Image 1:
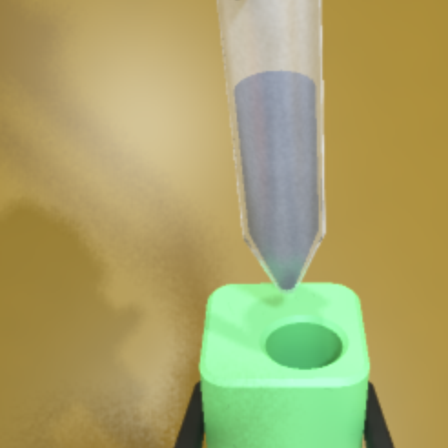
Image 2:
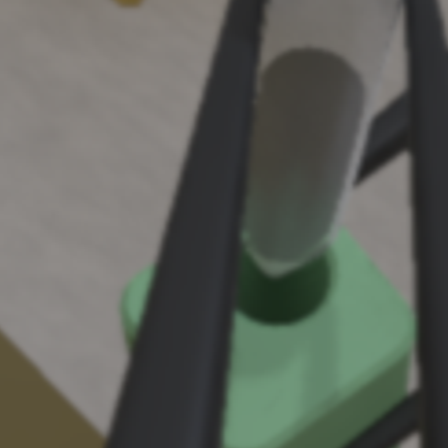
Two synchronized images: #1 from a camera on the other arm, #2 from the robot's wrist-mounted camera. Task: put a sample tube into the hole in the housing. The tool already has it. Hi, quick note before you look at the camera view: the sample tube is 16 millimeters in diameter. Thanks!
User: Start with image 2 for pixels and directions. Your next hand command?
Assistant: Tilt the sample tube's rear end 7 deg left, pivoting on its tip. Shift the sample tube 4.6 mm away from the camera. Then push it straight in.
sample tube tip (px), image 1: [287, 287]
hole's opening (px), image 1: [304, 340]
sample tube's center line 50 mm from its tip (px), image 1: [272, 48]
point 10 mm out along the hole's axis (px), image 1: [304, 302]
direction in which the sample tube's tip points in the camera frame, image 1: [0.05, 0.71, 0.70]
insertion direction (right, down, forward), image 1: [0.00, 0.79, 0.61]
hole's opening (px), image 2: [277, 272]
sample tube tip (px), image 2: [274, 263]
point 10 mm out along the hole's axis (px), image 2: [276, 240]
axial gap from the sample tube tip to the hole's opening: 11.6 mm
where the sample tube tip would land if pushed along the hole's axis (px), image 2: [275, 300]
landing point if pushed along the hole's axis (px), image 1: [287, 332]
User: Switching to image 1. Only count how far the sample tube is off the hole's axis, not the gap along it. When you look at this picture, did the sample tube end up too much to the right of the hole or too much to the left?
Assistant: left
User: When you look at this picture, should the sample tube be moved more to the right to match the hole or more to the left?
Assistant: right
